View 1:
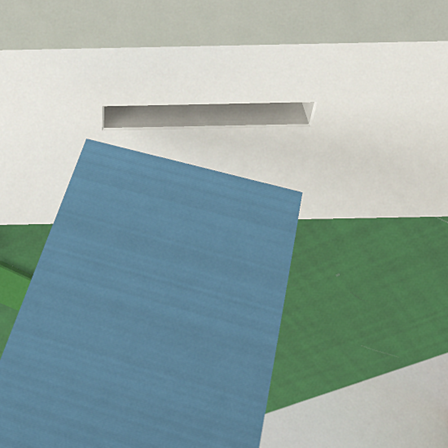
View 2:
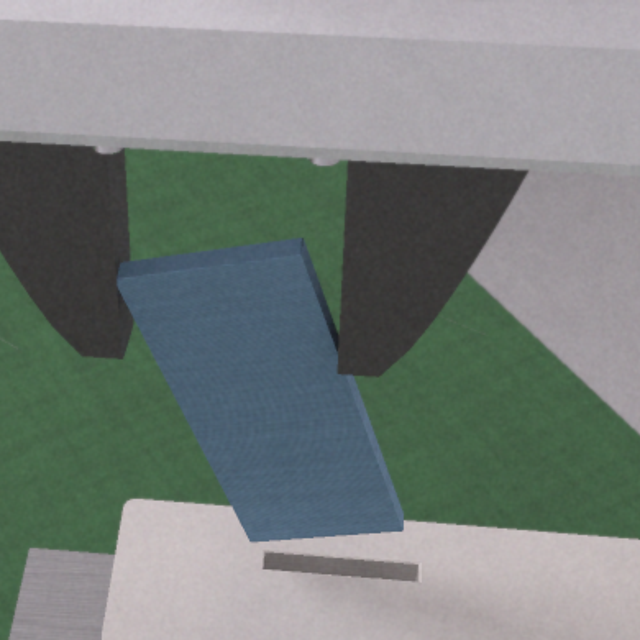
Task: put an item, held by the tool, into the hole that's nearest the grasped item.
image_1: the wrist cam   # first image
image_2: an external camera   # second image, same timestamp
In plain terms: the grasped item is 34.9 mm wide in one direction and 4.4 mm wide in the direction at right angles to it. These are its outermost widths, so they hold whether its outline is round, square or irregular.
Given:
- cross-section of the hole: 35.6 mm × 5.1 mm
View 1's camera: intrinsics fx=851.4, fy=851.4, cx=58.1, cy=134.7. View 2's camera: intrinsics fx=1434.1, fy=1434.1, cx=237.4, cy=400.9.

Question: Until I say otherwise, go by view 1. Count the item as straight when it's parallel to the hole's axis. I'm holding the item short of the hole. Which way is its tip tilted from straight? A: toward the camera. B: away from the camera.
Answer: A
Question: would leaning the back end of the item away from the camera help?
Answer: no
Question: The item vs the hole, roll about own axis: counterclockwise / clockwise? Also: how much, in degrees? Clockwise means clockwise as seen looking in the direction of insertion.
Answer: Clockwise, 3°
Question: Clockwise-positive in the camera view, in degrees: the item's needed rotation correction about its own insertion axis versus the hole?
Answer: -3°
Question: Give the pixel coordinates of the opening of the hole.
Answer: [208, 116]
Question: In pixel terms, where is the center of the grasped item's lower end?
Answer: [190, 172]
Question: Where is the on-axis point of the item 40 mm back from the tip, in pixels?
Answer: [126, 402]
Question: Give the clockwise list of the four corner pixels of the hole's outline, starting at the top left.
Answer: [104, 107], [314, 103], [309, 125], [103, 129]
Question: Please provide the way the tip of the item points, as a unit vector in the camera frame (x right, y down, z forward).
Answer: [0.31, -0.73, 0.61]
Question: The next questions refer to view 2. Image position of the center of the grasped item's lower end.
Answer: [326, 529]
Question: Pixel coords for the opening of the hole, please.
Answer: [341, 565]
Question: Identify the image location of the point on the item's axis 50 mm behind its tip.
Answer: [265, 391]
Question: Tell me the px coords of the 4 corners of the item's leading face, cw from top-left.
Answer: [252, 526], [404, 514], [403, 531], [250, 542]
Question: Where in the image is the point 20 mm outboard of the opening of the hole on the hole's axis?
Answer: [349, 509]
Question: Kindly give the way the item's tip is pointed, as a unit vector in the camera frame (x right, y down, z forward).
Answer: [0.29, 0.61, 0.74]
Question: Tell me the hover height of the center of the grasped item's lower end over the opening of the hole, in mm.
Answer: 12.9 mm
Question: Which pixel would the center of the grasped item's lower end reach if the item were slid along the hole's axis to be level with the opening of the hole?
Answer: [321, 565]
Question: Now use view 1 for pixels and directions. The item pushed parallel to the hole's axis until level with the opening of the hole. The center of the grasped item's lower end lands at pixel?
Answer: [181, 118]
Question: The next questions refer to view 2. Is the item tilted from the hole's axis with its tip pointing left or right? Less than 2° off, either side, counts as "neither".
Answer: Right
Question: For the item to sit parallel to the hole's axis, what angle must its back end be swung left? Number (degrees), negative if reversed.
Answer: -18
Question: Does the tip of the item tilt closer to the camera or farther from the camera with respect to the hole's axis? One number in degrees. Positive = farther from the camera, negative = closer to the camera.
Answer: +8
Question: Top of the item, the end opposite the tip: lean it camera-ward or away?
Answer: Away
